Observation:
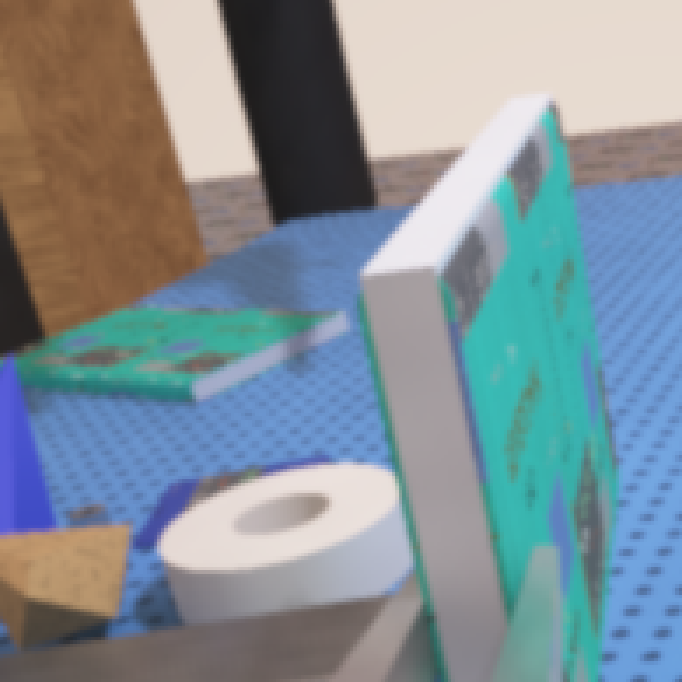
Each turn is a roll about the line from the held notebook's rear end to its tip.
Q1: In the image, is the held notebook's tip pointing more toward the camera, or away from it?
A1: Away
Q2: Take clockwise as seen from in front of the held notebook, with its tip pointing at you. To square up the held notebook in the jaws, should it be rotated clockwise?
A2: No
